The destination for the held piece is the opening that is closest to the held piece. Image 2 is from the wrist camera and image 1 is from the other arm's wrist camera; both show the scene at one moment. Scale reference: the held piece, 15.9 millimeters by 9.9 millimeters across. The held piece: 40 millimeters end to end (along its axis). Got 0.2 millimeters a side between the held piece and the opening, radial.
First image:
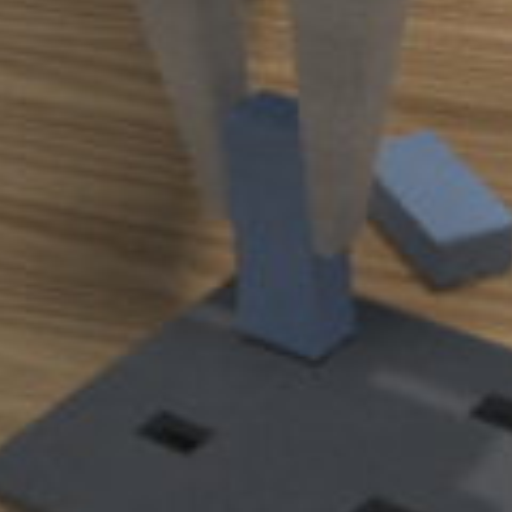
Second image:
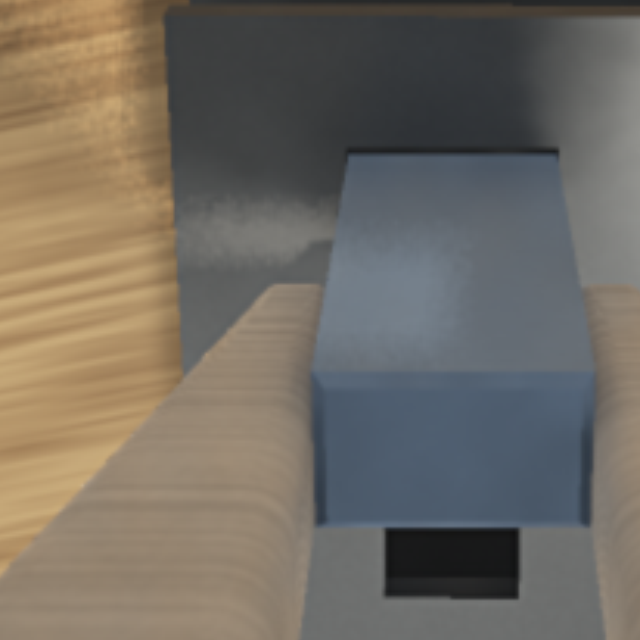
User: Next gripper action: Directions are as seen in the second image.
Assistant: It's lined up and straight, so guide it straight in.
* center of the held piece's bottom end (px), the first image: (297, 336)
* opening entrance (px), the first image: (297, 337)
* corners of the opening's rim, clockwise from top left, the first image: (239, 338), (277, 308), (355, 336), (317, 367)
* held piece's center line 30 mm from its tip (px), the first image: (286, 170)
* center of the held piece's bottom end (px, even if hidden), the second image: (452, 212)
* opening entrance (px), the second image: (452, 211)
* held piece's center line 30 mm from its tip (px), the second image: (453, 380)
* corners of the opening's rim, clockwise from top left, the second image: (346, 148), (558, 148), (556, 272), (348, 272)
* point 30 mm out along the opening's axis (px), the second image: (451, 387)
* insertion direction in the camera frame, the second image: [-0.01, -0.34, 0.94]
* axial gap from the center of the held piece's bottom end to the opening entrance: 0 mm
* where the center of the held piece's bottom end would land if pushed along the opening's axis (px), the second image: (452, 211)
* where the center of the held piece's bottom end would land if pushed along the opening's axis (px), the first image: (297, 337)
